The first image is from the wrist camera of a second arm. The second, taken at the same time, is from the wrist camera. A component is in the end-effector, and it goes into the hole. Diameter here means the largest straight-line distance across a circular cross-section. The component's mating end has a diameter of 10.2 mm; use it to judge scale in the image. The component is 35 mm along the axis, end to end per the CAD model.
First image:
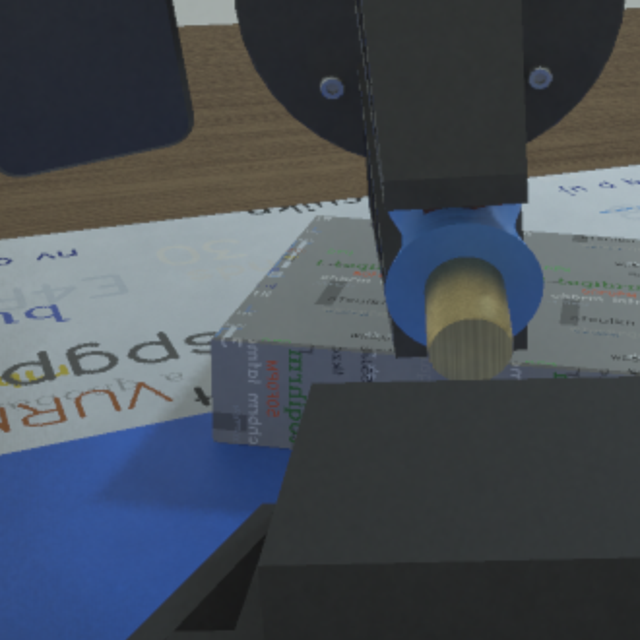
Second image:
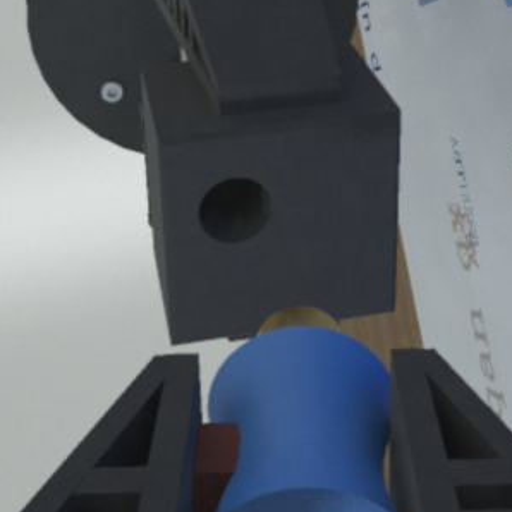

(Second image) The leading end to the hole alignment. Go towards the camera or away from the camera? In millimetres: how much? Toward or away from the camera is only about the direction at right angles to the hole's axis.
1.6 mm towards

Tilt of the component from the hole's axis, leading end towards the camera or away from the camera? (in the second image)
Away
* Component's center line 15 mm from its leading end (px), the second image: (302, 428)

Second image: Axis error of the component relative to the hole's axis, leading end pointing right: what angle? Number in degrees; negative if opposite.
11

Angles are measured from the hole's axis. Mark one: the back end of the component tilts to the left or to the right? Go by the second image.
left
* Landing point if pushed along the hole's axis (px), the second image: (253, 214)
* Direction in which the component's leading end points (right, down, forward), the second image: [-0.01, -0.29, 0.96]
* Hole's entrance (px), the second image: (235, 210)
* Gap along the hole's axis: 28.5 mm
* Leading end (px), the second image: (300, 342)
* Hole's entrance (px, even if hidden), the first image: (454, 473)

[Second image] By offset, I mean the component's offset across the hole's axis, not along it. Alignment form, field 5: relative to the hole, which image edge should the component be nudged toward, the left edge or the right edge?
Left edge

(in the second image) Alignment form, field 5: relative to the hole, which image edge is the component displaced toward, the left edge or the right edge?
Right edge
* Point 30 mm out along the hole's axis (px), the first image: (462, 326)
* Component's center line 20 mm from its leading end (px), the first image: (461, 252)
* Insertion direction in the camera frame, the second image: [-0.22, -0.35, 0.91]
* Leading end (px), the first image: (470, 351)
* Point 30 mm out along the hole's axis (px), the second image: (281, 347)
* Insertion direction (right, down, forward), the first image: [0.01, 0.30, -0.96]
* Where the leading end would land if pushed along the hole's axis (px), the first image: (465, 496)
